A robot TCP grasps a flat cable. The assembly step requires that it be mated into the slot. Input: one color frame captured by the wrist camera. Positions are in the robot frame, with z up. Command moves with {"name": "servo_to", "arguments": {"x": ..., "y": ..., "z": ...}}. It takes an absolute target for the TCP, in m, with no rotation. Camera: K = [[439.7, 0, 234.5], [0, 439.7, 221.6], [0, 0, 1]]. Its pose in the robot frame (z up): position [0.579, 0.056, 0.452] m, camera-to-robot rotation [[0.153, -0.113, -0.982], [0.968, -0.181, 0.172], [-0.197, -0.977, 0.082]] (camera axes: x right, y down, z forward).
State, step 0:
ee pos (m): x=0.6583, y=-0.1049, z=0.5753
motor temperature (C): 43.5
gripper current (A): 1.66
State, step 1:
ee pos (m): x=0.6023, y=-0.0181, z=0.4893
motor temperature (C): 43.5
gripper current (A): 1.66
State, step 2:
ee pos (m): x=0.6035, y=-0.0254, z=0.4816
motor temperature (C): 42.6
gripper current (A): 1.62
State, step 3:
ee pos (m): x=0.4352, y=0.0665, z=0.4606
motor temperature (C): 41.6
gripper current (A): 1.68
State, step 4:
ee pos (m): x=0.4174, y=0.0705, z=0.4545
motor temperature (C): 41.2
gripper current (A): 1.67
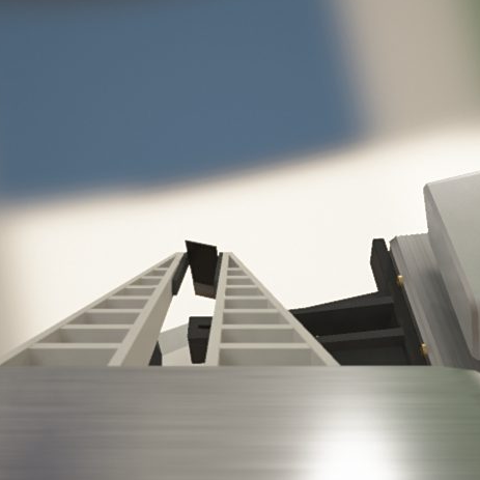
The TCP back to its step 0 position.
{"name": "servo_to", "arguments": {"x": 0.6583, "y": -0.1049, "z": 0.5753}}

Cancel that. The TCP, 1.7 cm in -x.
{"name": "servo_to", "arguments": {"x": 0.4004, "y": 0.0705, "z": 0.4545}}

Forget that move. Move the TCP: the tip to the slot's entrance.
{"name": "servo_to", "arguments": {"x": 0.4042, "y": 0.0707, "z": 0.4408}}
